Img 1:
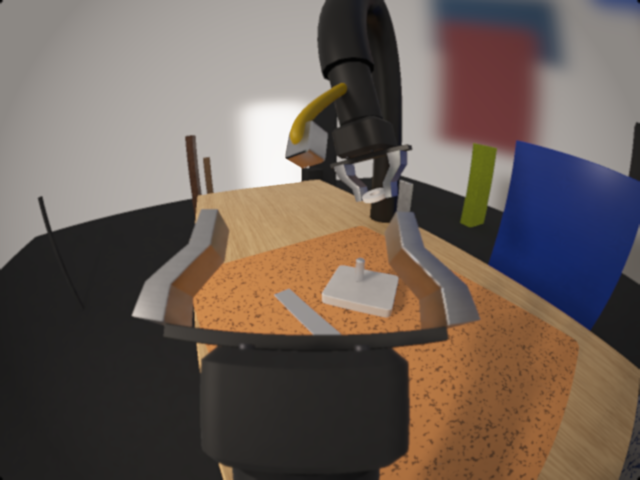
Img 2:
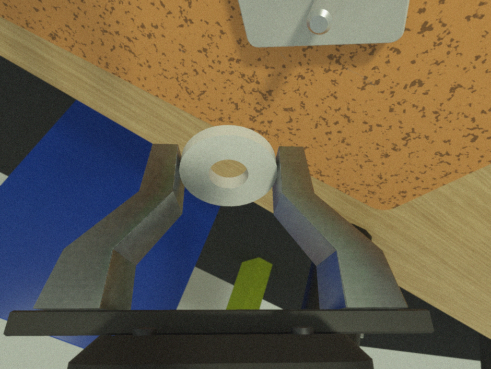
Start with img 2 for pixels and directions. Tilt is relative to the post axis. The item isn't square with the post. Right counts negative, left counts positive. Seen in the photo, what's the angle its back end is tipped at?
-16°
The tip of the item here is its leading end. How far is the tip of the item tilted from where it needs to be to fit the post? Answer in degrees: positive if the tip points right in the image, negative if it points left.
-16°
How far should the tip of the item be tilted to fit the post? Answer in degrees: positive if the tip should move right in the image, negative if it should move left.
+16°
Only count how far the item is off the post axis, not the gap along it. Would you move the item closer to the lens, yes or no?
Yes
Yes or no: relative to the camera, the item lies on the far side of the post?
Yes
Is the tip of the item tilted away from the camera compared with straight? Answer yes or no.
yes
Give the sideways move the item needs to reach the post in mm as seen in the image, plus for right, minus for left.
+13 mm
